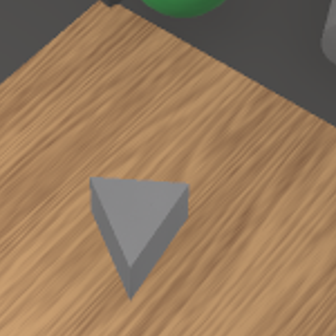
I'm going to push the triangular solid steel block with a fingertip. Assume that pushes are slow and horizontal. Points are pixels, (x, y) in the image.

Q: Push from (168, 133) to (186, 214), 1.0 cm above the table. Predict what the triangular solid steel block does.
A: It slides, and turns clockwise by about 40° (seen from above).

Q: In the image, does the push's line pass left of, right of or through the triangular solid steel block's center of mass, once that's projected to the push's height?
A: Right of it

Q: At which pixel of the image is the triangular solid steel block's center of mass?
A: (136, 225)

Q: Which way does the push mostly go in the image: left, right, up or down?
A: down
